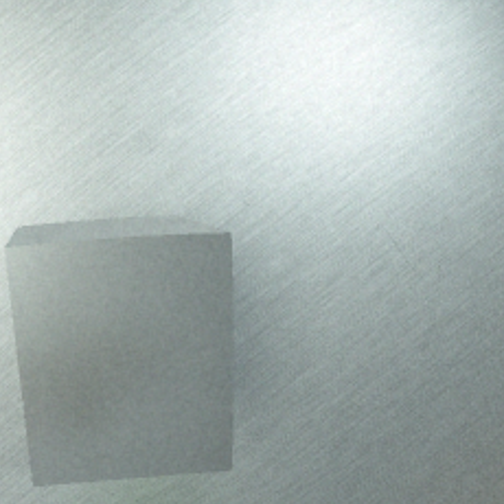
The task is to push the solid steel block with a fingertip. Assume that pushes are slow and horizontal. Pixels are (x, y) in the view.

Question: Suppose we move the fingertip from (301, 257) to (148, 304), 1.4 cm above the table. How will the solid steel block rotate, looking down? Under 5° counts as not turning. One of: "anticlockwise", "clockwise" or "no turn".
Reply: no turn
